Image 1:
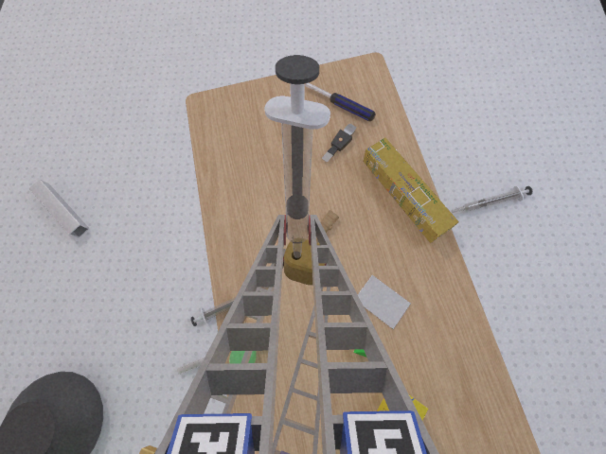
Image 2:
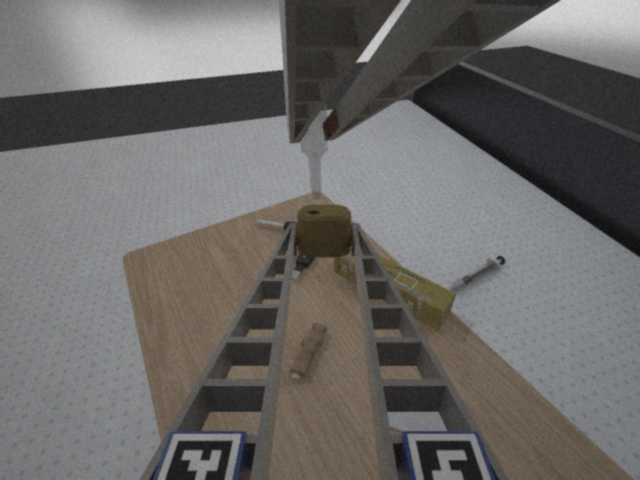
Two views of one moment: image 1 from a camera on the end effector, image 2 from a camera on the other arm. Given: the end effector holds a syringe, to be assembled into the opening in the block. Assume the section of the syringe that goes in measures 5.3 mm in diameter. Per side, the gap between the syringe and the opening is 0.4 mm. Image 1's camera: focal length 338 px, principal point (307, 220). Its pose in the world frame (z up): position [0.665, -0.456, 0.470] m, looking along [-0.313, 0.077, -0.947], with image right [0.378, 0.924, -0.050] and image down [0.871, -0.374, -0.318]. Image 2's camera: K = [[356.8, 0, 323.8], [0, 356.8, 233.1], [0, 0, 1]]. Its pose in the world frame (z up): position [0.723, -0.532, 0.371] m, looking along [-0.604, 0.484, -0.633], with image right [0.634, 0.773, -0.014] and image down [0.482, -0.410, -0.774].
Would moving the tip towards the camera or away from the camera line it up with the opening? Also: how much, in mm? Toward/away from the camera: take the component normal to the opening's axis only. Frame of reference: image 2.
away, 3.4 mm

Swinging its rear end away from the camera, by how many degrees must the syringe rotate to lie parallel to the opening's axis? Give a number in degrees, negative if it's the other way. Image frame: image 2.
1

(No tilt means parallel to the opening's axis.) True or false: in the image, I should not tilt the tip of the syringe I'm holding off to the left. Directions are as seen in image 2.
False

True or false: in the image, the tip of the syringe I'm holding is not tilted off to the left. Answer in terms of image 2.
True
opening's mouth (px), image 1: (296, 255)
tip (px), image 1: (297, 254)
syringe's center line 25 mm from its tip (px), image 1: (297, 229)
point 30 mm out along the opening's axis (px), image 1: (298, 226)
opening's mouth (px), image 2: (313, 212)
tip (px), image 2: (316, 198)
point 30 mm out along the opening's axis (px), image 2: (312, 143)
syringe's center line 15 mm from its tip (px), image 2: (315, 163)
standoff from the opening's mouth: 7.3 mm
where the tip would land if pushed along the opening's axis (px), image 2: (316, 214)
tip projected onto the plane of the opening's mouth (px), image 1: (297, 260)
